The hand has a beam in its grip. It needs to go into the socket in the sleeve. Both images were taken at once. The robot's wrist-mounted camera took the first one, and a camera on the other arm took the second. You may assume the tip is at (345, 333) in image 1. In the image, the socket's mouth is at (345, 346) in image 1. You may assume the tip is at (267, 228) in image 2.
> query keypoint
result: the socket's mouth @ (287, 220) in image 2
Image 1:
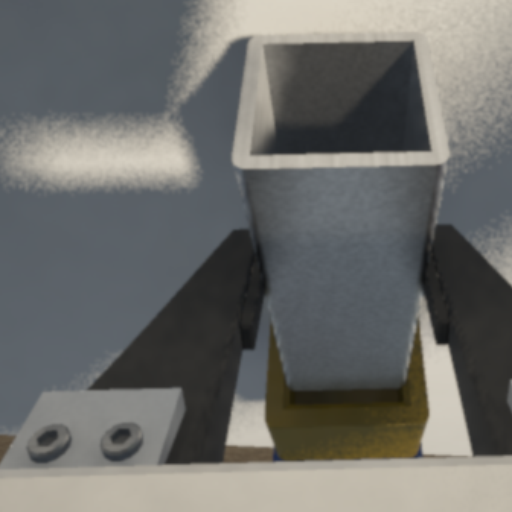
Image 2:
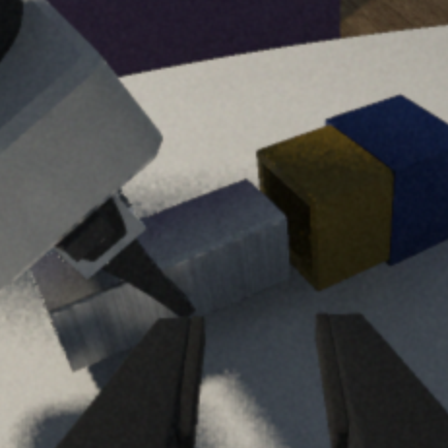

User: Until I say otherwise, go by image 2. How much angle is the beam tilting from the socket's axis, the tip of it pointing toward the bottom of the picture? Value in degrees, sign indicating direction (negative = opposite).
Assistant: 0.0
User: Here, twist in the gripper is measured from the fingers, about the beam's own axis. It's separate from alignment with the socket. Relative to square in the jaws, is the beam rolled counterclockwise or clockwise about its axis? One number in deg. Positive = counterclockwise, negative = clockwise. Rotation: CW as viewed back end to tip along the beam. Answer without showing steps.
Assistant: 0.0
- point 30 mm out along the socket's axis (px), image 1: (344, 294)
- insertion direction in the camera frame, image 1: [0.01, 0.64, 0.77]
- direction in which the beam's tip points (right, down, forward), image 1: [0.01, 0.64, 0.77]
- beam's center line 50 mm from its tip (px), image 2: (142, 279)
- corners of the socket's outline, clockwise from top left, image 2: (264, 168), (307, 207), (310, 273), (269, 231)
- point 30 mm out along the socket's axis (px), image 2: (215, 249)
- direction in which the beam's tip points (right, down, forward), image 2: [0.87, -0.37, 0.33]
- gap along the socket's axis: 8.5 mm
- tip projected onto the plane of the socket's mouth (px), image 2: (287, 220)
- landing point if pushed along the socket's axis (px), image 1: (345, 346)
